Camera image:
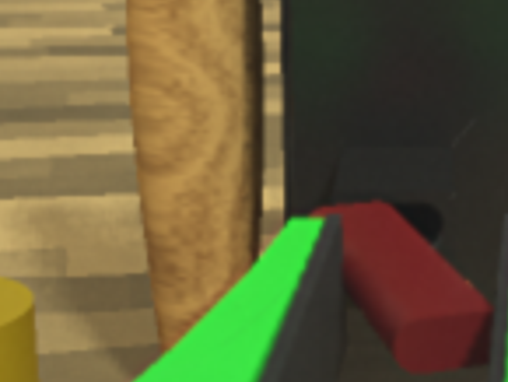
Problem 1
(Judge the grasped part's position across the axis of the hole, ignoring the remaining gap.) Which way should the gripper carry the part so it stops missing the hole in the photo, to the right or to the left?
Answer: It should carry it to the right.
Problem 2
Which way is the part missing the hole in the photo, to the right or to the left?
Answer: It's missing it to the left.
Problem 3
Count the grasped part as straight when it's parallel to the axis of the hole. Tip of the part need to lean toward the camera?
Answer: Yes
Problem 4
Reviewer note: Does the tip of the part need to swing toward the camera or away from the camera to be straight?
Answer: The tip needs to swing 4.0° toward the camera.
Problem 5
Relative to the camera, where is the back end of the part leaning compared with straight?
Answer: Toward the camera
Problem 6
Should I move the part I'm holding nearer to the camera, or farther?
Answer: I should move it farther.
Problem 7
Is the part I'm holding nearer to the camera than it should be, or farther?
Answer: It's nearer than it should be.
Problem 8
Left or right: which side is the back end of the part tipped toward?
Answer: Right
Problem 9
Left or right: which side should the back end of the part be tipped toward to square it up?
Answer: Left
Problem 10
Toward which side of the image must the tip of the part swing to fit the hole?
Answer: Right
